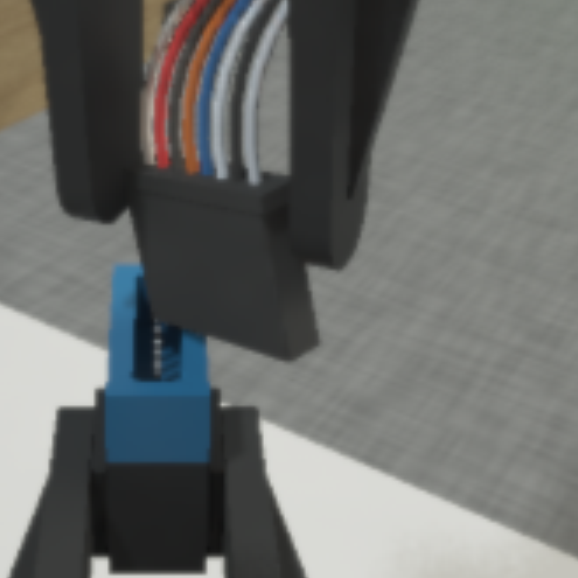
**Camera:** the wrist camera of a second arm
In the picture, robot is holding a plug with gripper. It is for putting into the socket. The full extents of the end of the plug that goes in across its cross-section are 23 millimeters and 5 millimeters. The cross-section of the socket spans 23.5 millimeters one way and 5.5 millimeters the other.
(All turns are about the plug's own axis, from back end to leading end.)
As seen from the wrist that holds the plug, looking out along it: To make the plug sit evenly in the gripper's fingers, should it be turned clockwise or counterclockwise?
counterclockwise
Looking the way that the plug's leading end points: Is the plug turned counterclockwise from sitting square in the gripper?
no
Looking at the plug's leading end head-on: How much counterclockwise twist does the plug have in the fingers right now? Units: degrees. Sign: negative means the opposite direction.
24
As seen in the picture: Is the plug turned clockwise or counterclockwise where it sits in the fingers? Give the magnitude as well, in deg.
clockwise, 24°
